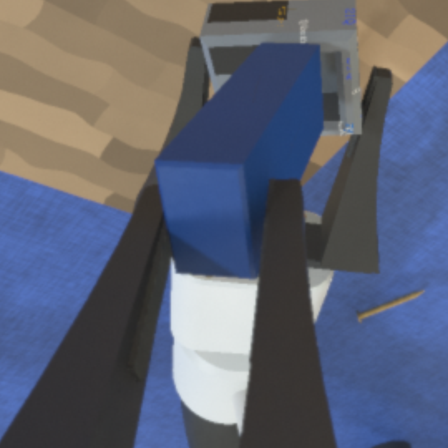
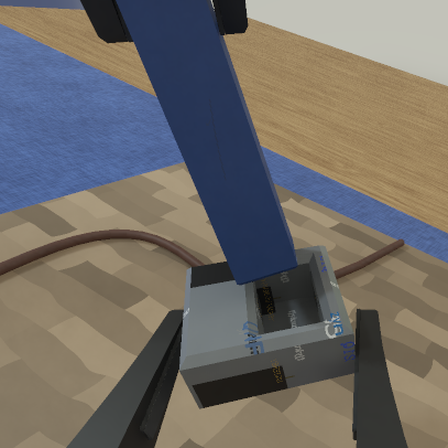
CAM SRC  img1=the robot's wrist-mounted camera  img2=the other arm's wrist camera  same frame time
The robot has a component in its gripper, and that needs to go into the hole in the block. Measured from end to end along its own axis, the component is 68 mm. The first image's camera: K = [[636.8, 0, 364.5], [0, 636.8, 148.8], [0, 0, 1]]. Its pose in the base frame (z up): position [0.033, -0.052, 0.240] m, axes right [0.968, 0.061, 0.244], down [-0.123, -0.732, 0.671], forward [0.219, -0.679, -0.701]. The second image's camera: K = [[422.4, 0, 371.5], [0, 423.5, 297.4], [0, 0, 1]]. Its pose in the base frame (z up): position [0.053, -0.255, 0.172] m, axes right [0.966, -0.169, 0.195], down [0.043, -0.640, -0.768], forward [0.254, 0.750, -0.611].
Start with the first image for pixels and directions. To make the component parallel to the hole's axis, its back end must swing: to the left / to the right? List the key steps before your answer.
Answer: Leading end at [294, 85]
50 mm back along its center line: [236, 175]
If it were straight, that would be at [281, 234]
The difference has a component of 46.6 px to the left
At about 4.88 px/mm, that's 46.6 / 4.88 = 9.5 mm
Its back end leans asin(9.5 / 50) = 11° that way, so its leading end points to the right
So: right
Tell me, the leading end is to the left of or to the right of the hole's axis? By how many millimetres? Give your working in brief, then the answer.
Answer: Leading end at [294, 85], hole at [308, 94]
Gap along the axis ≈ 4.7 mm
Pushed straight in, it lands at [295, 74]
Its miss has a component of 14.3 px to the left
Scale that way ≈ 3.61 px/mm
Offset = 14.3 / 3.61 = 4.0 mm
So: left, 4.0 mm
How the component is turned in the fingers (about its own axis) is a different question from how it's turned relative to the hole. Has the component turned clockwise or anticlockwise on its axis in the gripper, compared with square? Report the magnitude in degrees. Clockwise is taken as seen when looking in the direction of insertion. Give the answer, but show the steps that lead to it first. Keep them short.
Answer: Across its leading end, its midline runs from [268, 84] to [319, 86]
Square in the fingers, that would run from [268, 85] to [319, 85]
So it's rolled about 1° clockwise
So: clockwise, 1 degree
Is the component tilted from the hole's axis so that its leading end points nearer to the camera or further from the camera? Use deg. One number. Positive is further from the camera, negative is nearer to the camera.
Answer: 17
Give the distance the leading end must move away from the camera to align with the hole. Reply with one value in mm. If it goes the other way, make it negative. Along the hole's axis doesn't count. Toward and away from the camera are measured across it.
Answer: 6.7
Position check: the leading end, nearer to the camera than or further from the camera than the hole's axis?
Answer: nearer
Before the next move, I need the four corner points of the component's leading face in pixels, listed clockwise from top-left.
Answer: [265, 44], [317, 45], [321, 124], [272, 122]
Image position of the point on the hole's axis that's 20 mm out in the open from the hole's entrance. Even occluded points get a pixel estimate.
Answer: [304, 143]
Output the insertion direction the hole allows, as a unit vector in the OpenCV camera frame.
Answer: [-0.02, -0.71, 0.70]
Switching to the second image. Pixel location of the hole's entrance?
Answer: [284, 290]
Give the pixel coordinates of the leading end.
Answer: [268, 262]
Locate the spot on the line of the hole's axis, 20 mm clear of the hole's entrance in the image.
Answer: [271, 227]
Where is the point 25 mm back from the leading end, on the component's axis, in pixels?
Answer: [233, 170]
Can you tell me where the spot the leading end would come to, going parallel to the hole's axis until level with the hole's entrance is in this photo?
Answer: [271, 275]
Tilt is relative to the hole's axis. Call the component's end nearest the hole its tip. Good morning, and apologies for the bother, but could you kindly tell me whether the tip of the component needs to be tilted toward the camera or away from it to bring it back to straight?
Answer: Away
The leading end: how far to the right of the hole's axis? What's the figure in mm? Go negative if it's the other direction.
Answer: -2.6
